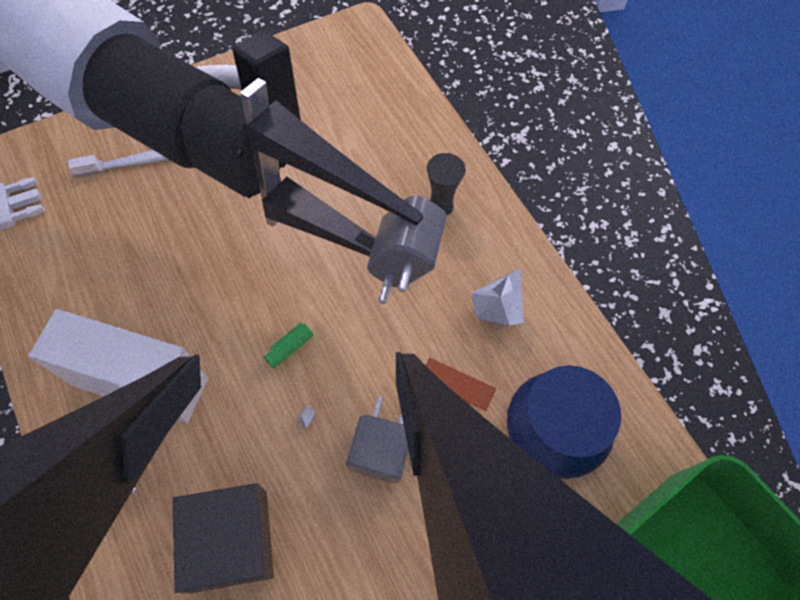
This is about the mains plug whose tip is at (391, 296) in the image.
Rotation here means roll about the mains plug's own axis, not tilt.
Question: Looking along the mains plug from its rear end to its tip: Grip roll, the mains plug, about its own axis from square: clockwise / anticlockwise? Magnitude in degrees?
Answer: Anticlockwise, 32 degrees
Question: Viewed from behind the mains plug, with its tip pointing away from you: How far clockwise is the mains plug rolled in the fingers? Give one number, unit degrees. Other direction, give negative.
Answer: -32
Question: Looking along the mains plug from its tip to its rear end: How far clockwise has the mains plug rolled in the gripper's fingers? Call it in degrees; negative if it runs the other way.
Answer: +32
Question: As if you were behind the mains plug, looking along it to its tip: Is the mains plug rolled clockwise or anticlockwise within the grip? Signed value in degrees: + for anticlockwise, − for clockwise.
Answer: +32
